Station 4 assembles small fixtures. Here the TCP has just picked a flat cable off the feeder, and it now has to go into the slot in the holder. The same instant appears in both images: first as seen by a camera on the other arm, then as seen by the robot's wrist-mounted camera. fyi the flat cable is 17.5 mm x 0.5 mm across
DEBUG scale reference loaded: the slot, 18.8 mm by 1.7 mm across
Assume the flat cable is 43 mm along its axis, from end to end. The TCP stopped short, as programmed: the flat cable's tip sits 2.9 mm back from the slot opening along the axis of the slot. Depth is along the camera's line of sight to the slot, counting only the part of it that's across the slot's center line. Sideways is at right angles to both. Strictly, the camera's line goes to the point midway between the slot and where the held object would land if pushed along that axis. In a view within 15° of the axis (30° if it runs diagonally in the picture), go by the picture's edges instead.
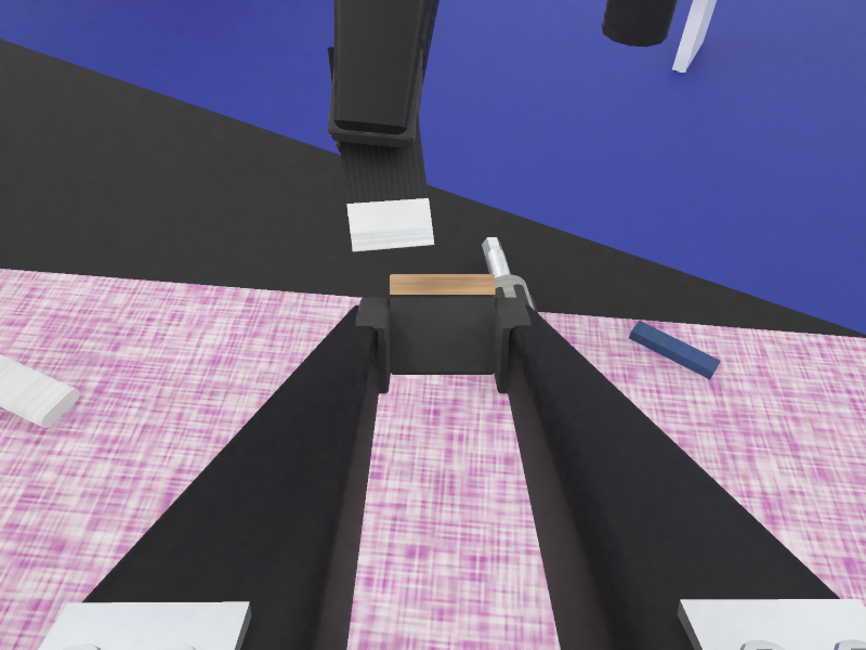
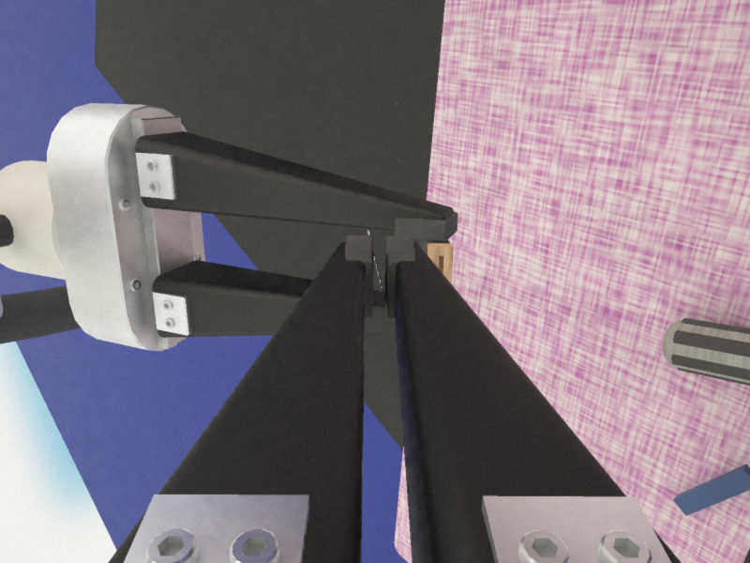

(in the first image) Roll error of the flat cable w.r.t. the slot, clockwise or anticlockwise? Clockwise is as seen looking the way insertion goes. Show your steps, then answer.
Across its tip, its midline runs from [354, 251] to [432, 244]
Matched to the slot, that would run from [354, 253] to [434, 243]
So it's rolled about 14° anticlockwise
Answer: Anticlockwise

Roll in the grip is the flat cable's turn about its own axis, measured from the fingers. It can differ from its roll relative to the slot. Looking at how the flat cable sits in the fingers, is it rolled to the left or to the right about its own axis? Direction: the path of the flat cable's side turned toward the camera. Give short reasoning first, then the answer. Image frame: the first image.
Across its tip, its midline runs from [354, 251] to [432, 244]
Square in the fingers, that would run from [354, 253] to [434, 243]
So it's rolled about 15° to the right
Answer: Right

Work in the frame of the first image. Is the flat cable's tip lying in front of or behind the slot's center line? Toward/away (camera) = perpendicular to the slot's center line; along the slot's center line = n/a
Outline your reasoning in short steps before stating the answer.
The first image: tip at [394, 248], slot at [442, 276]
The second image: tip at [374, 256], slot at [440, 282]
Let g be the gap along the axis, d the offset away from the first image's camera, and s the offset to the right in the first image
s ≈ -10.8 mm
In the first image it looks 5.9 mm out along the axis: 0.99 g - 0.13 d = 5.9
In the second image it looks -14.6 mm across the axis (right is positive): 0.88 d - 0.48 s = -14.6
Solving: g = 3.0 mm, d = -22.5 mm
Answer: In front

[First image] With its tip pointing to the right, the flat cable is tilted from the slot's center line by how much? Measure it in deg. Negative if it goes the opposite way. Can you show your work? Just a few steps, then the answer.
Tip at [394, 248]
20 mm back along its center line: [382, 154]
If it were straight, that would be at [394, 154]
The difference has a component of 11.7 px to the left
At about 4.73 px/mm, that's 11.7 / 4.73 = 2.5 mm
Its tail end leans asin(2.5 / 20) = 7° that way, so its tip points to the right
Answer: +7

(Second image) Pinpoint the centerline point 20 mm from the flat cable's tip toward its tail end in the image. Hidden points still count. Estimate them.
[377, 267]

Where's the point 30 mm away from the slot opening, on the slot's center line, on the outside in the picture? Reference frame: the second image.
[458, 316]

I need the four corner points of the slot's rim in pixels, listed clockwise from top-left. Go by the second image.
[439, 256], [444, 256], [441, 308], [436, 308]

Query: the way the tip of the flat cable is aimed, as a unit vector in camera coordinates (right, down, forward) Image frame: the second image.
[-0.04, -0.21, 0.98]

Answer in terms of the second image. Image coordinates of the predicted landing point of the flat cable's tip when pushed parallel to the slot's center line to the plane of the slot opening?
[373, 253]

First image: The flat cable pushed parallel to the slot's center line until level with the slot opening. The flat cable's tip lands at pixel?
[394, 261]

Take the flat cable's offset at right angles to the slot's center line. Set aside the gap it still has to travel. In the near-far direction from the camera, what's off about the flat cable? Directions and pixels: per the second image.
It's too near the camera.

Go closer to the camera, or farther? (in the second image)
Farther.
